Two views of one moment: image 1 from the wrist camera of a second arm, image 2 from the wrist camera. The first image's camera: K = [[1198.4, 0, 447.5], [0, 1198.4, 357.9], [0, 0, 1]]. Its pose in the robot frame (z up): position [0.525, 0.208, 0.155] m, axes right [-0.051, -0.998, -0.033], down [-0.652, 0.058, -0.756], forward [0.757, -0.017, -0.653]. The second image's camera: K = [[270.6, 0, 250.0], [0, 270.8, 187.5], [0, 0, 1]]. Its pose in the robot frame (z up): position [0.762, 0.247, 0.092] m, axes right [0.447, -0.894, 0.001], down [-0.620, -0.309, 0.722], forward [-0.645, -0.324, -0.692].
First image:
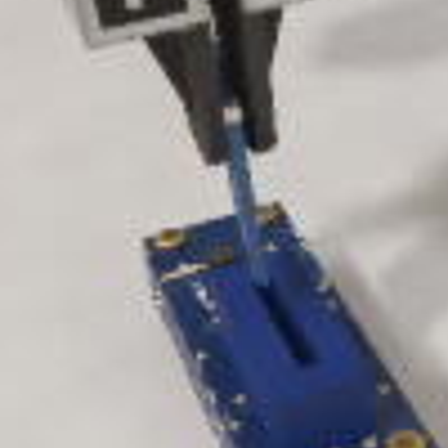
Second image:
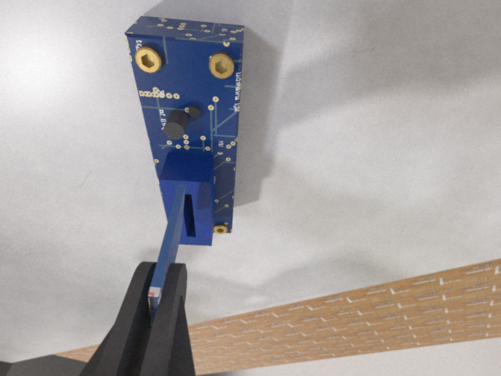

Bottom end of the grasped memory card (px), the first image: (251, 244)
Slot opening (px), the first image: (284, 320)
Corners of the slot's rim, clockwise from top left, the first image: (251, 282), (271, 276), (321, 362), (300, 368)
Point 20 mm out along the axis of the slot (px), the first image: (269, 220)
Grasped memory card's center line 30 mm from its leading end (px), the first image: (222, 85)
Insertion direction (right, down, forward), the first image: [0.03, 0.76, 0.65]
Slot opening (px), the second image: (189, 217)
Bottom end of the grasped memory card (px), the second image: (180, 209)
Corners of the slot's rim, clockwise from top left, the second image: (180, 193), (191, 194), (196, 237), (186, 236)
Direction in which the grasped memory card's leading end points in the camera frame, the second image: [0.01, -0.72, 0.69]
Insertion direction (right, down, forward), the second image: [0.00, -0.72, 0.69]
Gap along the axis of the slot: 0.72 cm
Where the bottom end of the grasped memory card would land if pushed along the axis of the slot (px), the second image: (184, 192)
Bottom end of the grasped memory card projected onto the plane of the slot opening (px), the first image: (256, 278)
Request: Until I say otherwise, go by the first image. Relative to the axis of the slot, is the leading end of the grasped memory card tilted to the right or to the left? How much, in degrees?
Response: 0°
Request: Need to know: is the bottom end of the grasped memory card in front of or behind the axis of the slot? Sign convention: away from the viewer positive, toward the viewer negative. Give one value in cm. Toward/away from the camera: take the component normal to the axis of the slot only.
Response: +1.28
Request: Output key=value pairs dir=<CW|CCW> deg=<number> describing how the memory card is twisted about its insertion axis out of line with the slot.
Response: dir=CW deg=8
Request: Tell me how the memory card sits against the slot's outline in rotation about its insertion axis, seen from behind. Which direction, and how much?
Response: Clockwise, 8 degrees
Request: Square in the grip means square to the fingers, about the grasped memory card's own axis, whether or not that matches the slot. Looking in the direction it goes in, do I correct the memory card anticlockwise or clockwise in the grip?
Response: anticlockwise
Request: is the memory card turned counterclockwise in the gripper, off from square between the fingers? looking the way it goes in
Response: no
